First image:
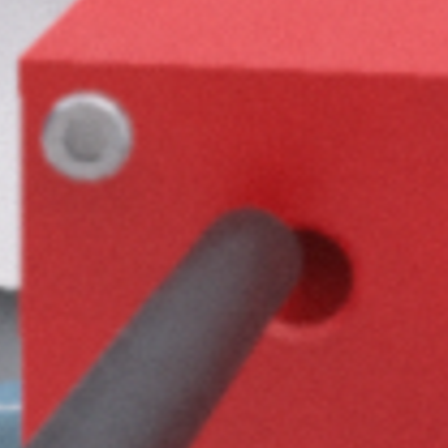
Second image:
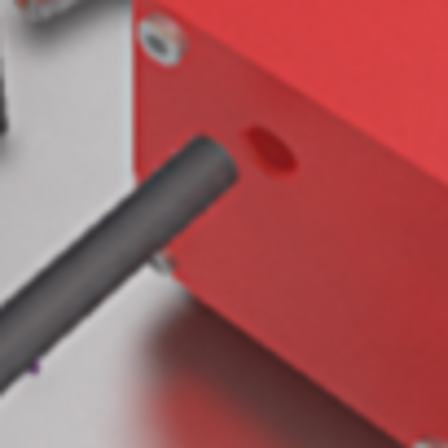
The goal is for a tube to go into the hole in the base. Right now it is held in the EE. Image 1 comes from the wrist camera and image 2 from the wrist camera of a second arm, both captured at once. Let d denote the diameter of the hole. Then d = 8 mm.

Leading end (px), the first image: [248, 259]
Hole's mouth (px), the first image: [299, 281]
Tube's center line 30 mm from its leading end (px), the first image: [146, 398]
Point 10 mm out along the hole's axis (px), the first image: [286, 324]
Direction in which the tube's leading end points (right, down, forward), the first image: [0.31, -0.40, 0.86]
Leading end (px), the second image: [215, 159]
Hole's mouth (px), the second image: [268, 153]
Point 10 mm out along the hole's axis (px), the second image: [219, 207]
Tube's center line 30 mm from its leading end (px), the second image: [35, 318]
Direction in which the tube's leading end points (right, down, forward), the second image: [0.70, -0.59, 0.41]
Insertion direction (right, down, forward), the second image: [0.63, -0.64, 0.43]
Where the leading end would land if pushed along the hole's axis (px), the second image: [249, 122]
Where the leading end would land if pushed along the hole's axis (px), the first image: [259, 232]
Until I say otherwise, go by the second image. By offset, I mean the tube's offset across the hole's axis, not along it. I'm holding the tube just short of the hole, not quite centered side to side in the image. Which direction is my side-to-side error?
Leftward.
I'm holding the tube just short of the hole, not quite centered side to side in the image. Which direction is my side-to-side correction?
Rightward.
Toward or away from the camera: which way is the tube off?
Toward the camera
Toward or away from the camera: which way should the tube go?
Away from the camera
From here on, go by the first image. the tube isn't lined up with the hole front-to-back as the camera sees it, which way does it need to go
back, away from the camera
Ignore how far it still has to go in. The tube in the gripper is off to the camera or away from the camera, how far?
To the camera, 2.7 mm.
